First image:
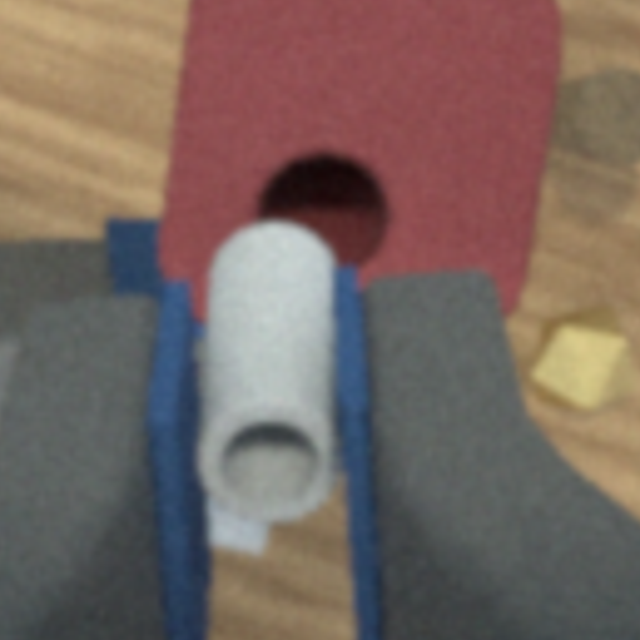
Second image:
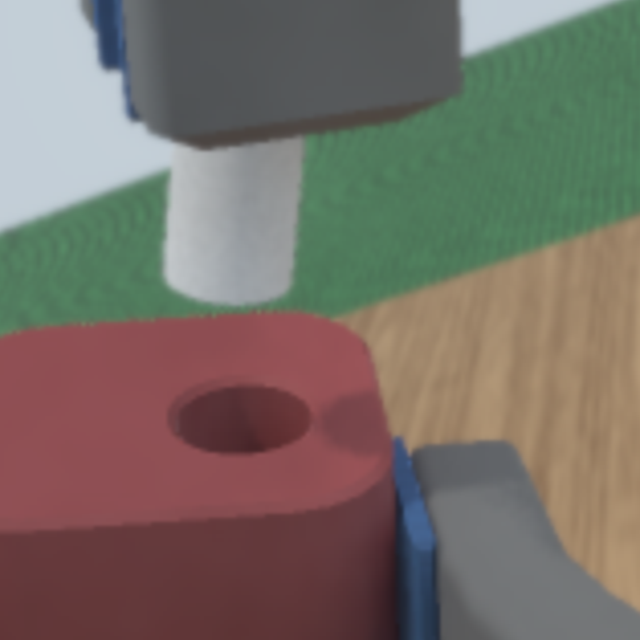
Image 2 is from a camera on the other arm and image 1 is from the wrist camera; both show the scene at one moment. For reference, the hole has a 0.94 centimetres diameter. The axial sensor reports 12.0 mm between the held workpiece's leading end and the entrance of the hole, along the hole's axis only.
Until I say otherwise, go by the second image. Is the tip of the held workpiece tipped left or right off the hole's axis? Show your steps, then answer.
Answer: Tip at [227, 275]
10 mm back along its center line: [239, 129]
If it were straight, that would be at [219, 130]
The difference has a component of 20.4 px right
At about 16.01 px/mm, that's 20.4 / 16.01 = 1.3 mm
Its back end leans asin(1.3 / 10) = 7° that way, so its tip points left
=> Left

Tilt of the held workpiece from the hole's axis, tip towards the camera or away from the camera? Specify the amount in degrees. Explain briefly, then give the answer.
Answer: If it were straight, the held workpiece would be seen about 64° from end-on
It's seen about 65° from end-on
Its back end leans 65 - 64 = 1° away from the camera, so its tip points towards the camera
=> Towards, 1°

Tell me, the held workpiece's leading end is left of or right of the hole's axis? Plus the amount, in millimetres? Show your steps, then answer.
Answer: Tip at [227, 275], hole at [243, 412]
Gap along the axis ≈ 12.0 mm
Pushed straight in, it lands at [237, 440]
Its miss has a component of 7.2 px left
Scale that way ≈ 14.87 px/mm
Offset = 7.2 / 14.87 = 0.5 mm
=> Left, 0.5 mm

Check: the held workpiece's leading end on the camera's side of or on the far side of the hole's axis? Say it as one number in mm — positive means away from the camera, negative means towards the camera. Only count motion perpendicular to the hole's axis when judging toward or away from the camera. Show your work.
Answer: The second image: tip at [227, 275], hole at [243, 412]
The first image: tip at [273, 279], hole at [323, 220]
Let g be the gap along the axis, d the offset away from the second image's camera, and s the offset to the right in the second image
s ≈ -0.5 mm
In the second image it looks 8.6 mm out along the axis: 0.86 g + 0.51 d = 8.6
In the first image it looks -3.4 mm across the axis (right is positive): 0.98 d - 0.19 s = -3.4
Solving: g = 12.1 mm, d = -3.6 mm
=> -3.6
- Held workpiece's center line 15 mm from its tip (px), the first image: [271, 419]
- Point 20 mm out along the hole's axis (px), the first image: [329, 348]
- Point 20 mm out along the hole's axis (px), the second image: [227, 139]
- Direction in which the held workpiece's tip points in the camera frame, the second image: [-0.08, 0.96, 0.28]
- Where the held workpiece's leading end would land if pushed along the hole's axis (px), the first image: [274, 208]

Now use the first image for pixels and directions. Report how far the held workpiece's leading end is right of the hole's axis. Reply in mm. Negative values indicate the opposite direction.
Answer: -3.4

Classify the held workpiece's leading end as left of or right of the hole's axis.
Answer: Left

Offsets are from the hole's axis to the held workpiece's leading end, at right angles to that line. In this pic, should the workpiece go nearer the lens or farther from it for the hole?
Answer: Farther
